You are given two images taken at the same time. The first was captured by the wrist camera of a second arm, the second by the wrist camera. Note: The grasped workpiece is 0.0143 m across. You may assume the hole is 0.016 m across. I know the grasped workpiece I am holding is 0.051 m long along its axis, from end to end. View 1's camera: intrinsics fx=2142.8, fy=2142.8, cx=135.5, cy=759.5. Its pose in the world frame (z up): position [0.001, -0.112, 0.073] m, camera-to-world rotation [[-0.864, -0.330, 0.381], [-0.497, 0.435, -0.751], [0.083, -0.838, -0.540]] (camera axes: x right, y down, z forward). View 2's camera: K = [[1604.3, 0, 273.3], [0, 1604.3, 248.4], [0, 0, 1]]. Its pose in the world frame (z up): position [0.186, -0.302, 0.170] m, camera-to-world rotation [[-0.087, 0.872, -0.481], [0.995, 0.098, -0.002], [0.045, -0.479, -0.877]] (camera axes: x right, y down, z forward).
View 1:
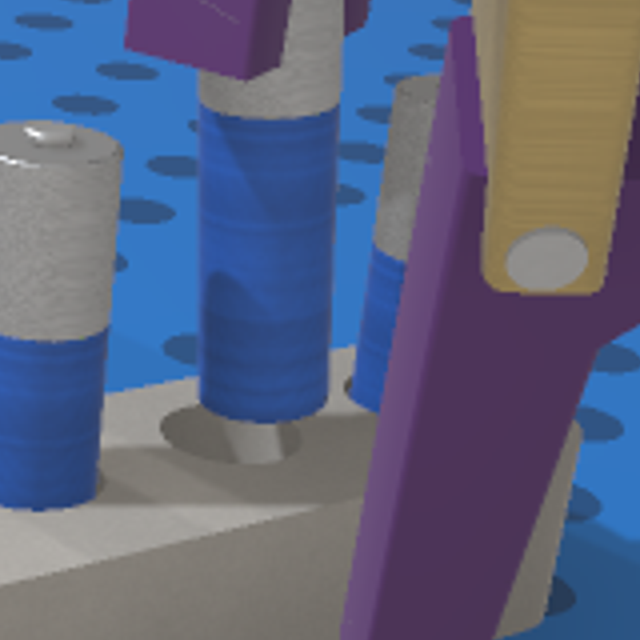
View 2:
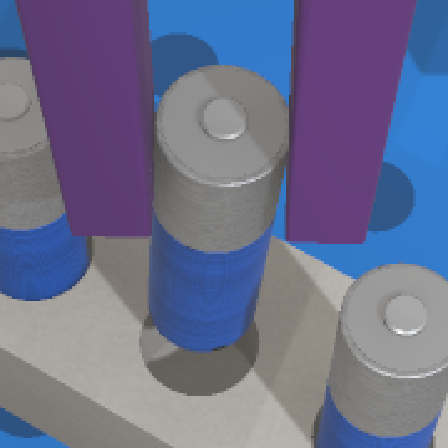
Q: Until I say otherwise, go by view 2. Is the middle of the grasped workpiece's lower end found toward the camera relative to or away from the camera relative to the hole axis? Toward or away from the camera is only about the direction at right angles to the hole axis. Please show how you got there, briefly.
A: View 2: bottom at [202, 302], hole at [199, 341]
View 1: bottom at [263, 398], hole at [231, 433]
Let g be the gap along the axis, d the offset away from view 2's camera, and s the offset to the right in view 2
s ≈ 0.3 mm
In view 2 it looks 5.1 mm out along the axis: 0.43 g + 0.9 d = 5.1
In view 1 it looks 4.1 mm out along the axis: 0.92 g - 0.13 d - 0.38 s = 4.1
Solving: g = 5.0 mm, d = 3.3 mm
Answer: away

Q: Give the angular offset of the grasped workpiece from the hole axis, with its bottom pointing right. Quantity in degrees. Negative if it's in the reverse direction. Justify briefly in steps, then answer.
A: Bottom at [202, 302]
50 mm back along its center line: [224, 122]
If it were straight, that would be at [204, 87]
The difference has a component of 19.6 px right
At about 9.62 px/mm, that's 19.6 / 9.62 = 2.0 mm
Its upper end leans asin(2.0 / 50) = 2° that way, so its bottom points left
Answer: -2

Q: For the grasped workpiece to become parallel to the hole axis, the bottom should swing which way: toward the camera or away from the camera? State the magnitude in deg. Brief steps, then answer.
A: If it were straight, the grasped workpiece would be seen about 27° from end-on
It's seen about 22° from end-on
Its upper end leans 27 - 22 = 5° toward the camera, so its bottom points away from the camera
Answer: toward, 5°
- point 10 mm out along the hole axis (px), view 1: [241, 348]
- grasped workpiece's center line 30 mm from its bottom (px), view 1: [269, 123]
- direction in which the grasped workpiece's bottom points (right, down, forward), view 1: [0.01, 0.84, 0.54]
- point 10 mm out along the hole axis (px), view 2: [200, 307]
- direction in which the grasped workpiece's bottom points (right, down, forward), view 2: [-0.09, 0.40, 0.91]
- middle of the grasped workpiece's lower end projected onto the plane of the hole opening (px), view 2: [201, 319]
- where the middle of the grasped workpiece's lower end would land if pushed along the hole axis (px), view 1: [257, 441]
